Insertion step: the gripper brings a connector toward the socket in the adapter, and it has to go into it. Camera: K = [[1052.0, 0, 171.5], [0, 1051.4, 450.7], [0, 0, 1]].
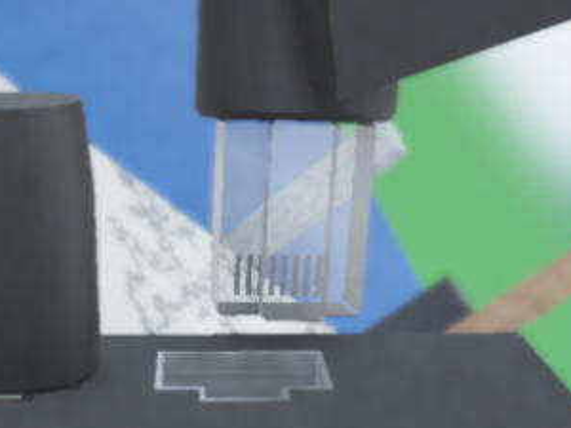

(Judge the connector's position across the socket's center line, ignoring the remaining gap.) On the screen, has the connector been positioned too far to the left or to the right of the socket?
It has been positioned too far to the right.
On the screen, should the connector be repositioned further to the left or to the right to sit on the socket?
It should be repositioned further to the left.
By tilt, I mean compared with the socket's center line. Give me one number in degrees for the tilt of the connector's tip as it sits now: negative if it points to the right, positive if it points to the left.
+1.5°
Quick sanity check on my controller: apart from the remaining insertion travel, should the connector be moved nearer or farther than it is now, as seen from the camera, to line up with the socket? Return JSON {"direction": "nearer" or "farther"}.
{"direction": "nearer"}
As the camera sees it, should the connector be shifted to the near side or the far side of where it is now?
the near side
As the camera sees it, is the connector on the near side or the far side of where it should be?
the far side
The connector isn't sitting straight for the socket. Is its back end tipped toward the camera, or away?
Away
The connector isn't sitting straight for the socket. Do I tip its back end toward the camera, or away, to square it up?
Toward
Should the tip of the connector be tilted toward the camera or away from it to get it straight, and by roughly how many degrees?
Away from the camera, 6.6°
